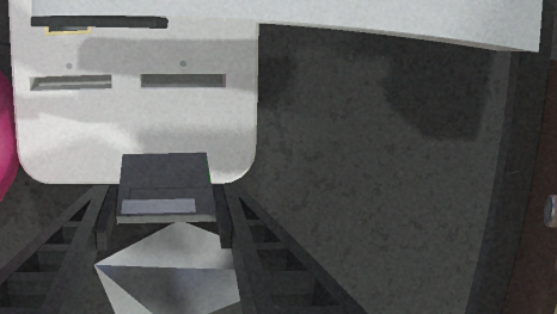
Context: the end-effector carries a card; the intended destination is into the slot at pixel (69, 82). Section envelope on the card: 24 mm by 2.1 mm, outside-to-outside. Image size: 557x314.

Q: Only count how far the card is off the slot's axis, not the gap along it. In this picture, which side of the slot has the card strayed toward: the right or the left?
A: It has strayed toward the right.
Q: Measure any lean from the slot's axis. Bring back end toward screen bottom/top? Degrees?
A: Toward screen top, 14°
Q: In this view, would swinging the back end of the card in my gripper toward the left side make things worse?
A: No
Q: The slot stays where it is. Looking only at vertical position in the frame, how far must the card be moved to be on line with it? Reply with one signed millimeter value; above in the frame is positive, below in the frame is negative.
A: +19 mm
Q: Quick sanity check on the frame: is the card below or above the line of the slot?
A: Below
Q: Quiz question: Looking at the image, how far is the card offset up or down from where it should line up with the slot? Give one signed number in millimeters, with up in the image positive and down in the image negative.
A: -19 mm
